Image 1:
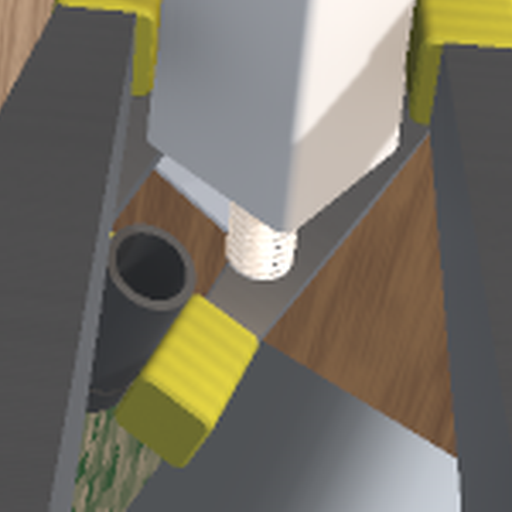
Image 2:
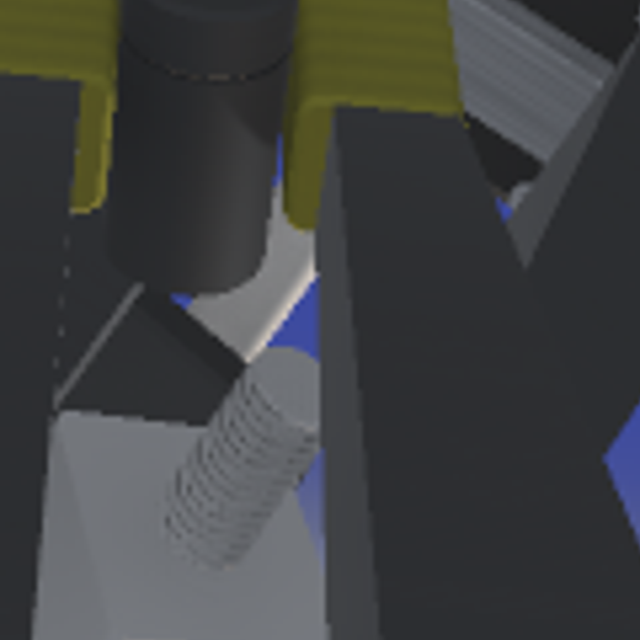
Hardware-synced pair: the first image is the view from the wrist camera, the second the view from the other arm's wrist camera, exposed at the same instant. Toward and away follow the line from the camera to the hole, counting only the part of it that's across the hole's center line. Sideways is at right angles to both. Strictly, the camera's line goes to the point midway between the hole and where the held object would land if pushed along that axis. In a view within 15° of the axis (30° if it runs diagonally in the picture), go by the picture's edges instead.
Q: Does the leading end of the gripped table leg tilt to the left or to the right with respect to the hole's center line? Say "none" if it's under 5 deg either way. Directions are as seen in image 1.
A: Right
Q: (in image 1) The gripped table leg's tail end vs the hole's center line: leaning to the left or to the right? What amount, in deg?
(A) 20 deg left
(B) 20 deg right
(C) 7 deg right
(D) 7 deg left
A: A
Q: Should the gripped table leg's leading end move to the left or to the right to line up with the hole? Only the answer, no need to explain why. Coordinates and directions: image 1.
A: Left
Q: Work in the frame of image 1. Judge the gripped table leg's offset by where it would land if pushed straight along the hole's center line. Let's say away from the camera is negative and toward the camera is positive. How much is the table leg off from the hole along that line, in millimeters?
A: +1 mm
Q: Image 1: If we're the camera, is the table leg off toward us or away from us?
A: toward us
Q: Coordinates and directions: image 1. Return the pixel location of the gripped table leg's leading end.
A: (259, 256)
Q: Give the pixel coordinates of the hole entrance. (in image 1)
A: (151, 266)
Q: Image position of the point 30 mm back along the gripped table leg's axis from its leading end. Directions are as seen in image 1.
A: (282, 51)
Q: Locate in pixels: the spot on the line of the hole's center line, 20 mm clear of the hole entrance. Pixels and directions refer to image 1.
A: (214, 167)
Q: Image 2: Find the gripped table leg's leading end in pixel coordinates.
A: (299, 384)
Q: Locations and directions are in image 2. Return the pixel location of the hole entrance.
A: (183, 240)
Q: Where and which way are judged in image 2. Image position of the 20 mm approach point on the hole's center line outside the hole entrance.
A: (160, 445)
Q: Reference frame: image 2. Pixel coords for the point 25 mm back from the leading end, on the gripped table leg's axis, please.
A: (159, 589)
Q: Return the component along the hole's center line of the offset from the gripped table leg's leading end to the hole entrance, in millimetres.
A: 14 mm
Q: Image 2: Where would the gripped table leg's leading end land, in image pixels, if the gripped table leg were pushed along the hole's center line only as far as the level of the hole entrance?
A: (320, 242)
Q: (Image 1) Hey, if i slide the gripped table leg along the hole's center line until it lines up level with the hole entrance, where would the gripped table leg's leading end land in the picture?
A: (213, 321)
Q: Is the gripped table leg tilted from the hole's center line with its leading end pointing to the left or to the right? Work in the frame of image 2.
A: Right
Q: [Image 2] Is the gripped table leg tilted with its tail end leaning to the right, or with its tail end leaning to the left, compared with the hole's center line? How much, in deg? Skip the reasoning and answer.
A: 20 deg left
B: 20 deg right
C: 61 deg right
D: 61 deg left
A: A
